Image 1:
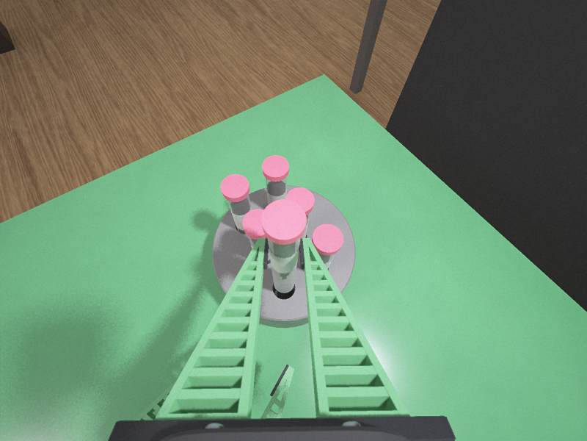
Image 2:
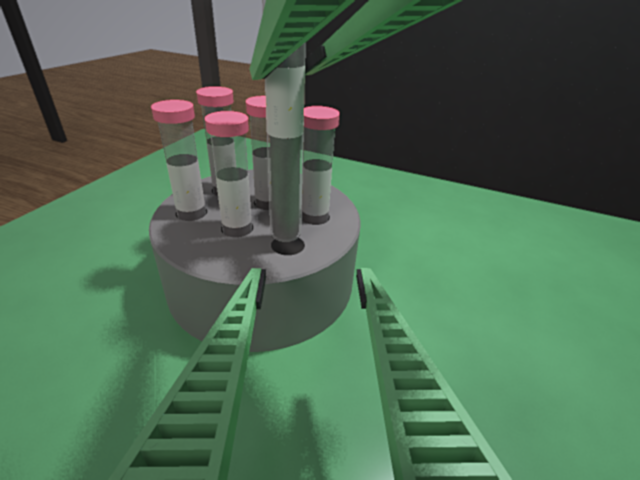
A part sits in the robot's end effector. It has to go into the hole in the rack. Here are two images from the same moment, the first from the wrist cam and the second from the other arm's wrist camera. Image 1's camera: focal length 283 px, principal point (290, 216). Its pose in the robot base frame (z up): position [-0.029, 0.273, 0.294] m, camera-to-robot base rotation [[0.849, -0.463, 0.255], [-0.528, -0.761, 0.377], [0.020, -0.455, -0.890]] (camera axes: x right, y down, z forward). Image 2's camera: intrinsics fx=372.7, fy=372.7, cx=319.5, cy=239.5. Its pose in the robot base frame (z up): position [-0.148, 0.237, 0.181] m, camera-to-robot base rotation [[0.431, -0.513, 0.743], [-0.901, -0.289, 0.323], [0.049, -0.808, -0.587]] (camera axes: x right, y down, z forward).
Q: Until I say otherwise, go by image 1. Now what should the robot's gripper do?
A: Shift the part 2.7 mm toward the bottom of the picture. Then slide it straight in.
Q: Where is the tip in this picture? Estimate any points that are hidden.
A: (284, 282)
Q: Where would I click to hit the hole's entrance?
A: (283, 287)
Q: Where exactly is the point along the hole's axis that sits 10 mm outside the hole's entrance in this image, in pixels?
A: (283, 284)
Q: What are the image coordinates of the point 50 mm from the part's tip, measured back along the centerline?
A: (284, 264)
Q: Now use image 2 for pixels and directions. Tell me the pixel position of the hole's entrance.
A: (287, 245)
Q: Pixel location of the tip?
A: (285, 233)
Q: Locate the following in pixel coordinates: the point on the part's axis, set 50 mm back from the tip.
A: (285, 149)
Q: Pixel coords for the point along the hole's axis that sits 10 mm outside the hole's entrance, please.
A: (287, 230)
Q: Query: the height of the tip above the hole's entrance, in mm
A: 6.0 mm
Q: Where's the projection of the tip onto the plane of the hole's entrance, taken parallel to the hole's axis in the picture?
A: (285, 242)
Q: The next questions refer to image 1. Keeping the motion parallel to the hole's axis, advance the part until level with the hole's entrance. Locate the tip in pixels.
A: (284, 284)
